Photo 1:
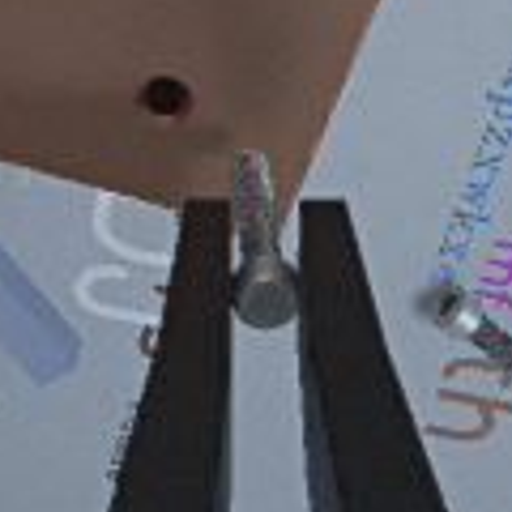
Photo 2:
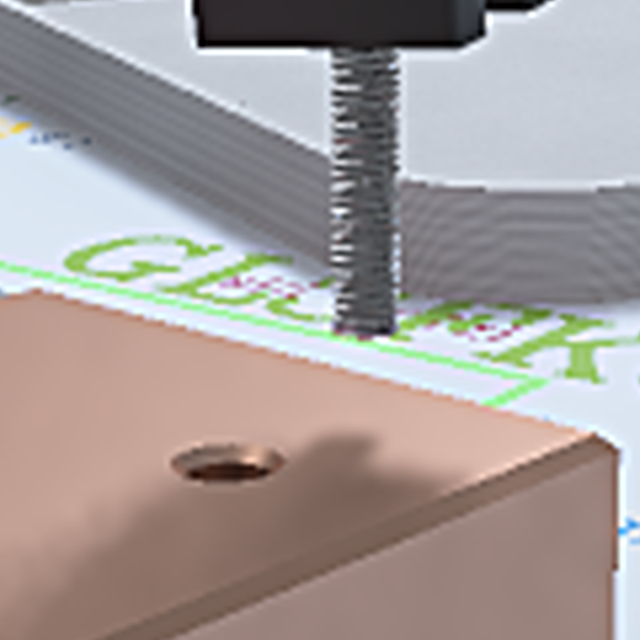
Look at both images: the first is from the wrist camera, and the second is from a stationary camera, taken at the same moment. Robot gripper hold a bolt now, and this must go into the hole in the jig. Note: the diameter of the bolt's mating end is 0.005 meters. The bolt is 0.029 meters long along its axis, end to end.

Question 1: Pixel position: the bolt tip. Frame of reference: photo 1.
[248, 164]

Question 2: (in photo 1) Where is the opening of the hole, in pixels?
[164, 100]

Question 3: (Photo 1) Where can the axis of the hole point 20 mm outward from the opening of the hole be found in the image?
[156, 184]

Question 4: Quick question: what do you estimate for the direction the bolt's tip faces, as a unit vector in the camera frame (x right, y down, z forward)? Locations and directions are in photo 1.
[-0.07, -0.39, 0.92]

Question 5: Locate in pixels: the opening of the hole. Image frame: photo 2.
[227, 462]

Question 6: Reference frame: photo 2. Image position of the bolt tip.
[365, 332]

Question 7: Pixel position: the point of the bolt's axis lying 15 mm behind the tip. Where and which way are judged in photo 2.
[365, 118]

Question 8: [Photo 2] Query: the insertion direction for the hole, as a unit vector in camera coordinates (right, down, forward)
[0.01, 0.89, 0.45]

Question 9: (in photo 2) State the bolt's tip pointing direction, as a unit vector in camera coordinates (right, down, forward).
[0.00, 0.92, 0.39]

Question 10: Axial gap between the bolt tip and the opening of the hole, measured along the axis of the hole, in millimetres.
7 mm

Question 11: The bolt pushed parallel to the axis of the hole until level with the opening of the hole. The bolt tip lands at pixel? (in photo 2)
[366, 423]

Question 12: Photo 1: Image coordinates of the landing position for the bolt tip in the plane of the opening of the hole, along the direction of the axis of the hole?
[248, 137]

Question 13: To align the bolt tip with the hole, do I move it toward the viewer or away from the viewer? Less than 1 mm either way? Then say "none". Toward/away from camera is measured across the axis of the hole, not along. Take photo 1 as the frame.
Toward

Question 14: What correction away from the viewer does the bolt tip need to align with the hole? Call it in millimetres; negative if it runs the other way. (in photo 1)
-5

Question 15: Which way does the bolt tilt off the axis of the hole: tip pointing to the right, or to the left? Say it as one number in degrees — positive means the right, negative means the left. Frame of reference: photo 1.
-4

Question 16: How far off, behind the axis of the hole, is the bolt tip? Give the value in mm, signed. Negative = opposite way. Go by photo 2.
8

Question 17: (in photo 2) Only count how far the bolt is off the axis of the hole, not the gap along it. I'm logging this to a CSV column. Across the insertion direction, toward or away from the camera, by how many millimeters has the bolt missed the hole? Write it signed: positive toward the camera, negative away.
-8
